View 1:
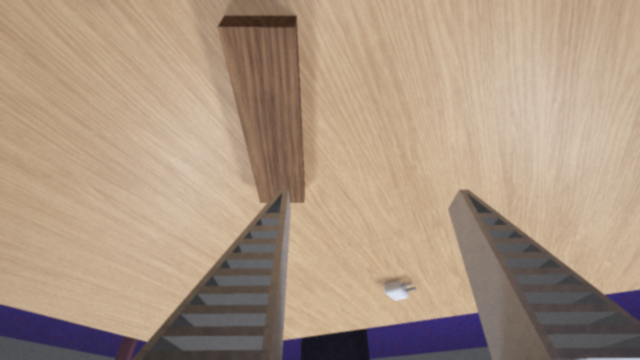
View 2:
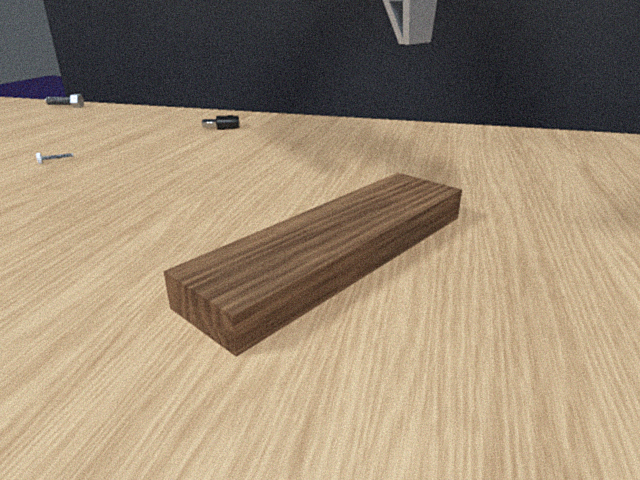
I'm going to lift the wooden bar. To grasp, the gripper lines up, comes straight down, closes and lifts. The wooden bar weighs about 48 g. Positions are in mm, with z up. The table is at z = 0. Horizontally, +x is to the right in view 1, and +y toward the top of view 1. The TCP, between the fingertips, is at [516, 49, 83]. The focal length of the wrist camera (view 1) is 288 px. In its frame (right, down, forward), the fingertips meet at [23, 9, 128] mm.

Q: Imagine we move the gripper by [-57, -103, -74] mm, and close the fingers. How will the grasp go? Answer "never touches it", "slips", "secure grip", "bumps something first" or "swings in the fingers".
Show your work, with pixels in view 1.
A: Open fingertips: [239, 205] and [322, 205]
Their height above the table: 9 mm
Way in: clear.
Between the pads: nothing. They close 4 mm to the side of it.
Answer: never touches it

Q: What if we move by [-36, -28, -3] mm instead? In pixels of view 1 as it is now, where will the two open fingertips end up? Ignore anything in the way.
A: [226, 228] and [365, 228]

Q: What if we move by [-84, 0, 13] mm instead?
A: [85, 224] and [261, 224]
